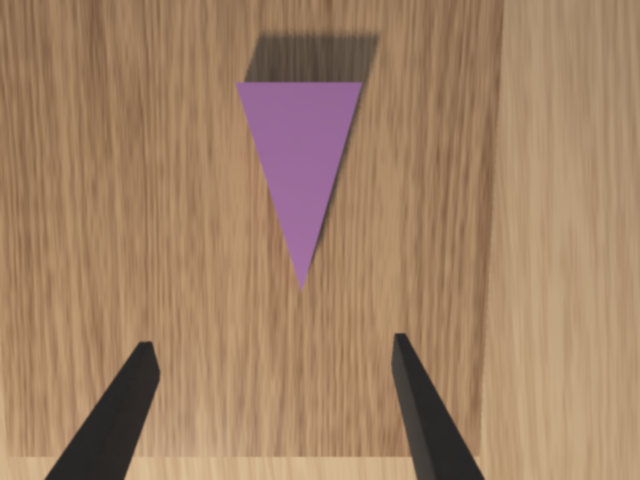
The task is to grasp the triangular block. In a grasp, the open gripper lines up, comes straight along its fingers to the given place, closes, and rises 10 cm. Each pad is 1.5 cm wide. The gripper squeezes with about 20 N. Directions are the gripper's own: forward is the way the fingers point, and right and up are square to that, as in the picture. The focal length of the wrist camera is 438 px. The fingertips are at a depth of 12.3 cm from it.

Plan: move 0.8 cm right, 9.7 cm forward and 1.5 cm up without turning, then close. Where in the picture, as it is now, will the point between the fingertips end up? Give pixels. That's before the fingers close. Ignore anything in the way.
(301, 173)

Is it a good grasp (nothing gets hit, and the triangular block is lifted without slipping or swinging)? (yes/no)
yes
